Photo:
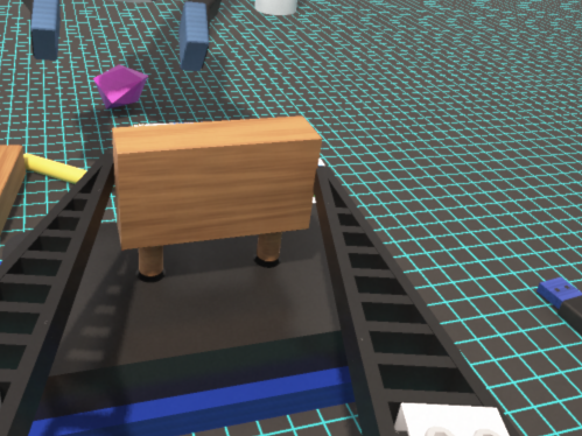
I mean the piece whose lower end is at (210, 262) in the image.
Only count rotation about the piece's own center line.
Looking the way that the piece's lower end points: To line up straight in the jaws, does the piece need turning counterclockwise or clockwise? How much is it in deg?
Clockwise, 16 degrees
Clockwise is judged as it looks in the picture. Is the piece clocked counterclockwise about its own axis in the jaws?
Yes
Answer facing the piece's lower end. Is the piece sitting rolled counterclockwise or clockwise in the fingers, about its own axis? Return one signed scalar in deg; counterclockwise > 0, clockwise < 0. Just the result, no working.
-16
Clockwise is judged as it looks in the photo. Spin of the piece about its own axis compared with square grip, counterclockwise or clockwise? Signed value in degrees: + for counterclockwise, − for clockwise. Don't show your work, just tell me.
16
